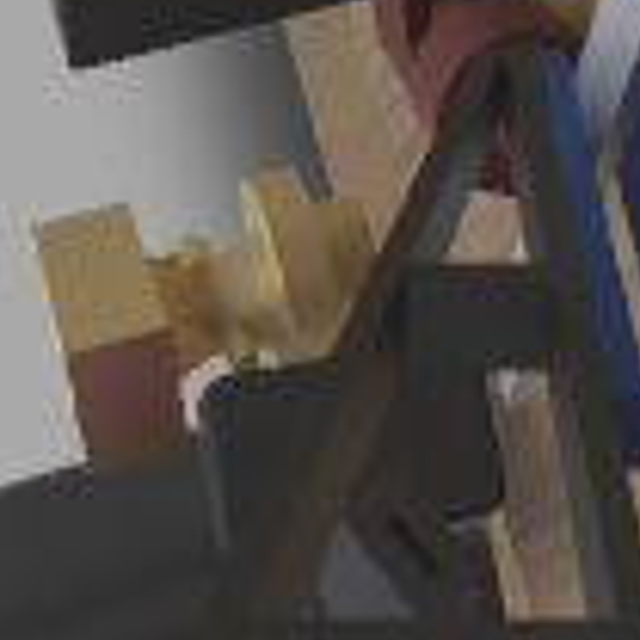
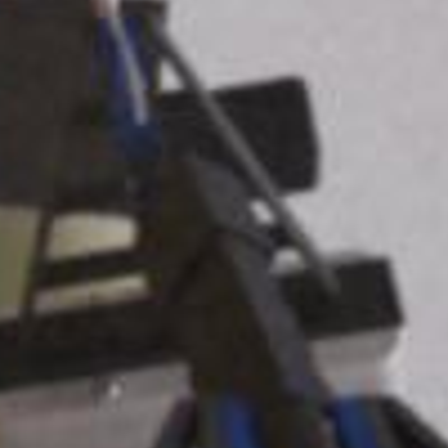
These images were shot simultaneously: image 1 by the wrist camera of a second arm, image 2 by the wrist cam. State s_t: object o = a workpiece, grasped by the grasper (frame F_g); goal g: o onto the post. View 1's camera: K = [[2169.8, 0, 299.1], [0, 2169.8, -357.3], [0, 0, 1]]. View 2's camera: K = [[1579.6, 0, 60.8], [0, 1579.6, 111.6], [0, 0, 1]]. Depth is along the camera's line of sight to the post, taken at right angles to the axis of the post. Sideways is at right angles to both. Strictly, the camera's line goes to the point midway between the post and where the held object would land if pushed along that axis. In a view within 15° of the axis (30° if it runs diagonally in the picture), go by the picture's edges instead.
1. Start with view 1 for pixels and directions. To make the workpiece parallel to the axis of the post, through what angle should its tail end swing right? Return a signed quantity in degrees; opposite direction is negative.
+1

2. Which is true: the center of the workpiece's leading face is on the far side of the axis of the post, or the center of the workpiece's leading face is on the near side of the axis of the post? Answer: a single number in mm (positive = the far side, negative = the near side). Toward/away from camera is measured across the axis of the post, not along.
+3.9

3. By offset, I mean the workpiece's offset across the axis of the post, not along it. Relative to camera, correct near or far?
Near

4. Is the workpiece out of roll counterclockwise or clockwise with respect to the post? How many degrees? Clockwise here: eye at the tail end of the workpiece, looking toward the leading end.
Clockwise, 33 degrees
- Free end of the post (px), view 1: (507, 362)
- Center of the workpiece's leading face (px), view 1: (413, 546)
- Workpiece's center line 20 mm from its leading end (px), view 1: (387, 609)
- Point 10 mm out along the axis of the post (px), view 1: (487, 417)
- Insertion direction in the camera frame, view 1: [0.06, -0.63, -0.77]
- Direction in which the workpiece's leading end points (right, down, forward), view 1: [0.08, -0.62, -0.78]
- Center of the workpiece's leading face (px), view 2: (185, 209)
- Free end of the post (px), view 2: (140, 105)
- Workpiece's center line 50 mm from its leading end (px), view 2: (270, 424)
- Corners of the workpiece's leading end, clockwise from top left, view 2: (182, 149), (241, 178), (188, 268), (129, 240)
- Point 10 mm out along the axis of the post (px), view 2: (147, 126)
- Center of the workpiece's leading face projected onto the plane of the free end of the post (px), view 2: (138, 75)
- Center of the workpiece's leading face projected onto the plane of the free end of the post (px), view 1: (496, 298)

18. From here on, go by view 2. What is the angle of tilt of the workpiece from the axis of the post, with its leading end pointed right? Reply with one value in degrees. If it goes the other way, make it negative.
-1
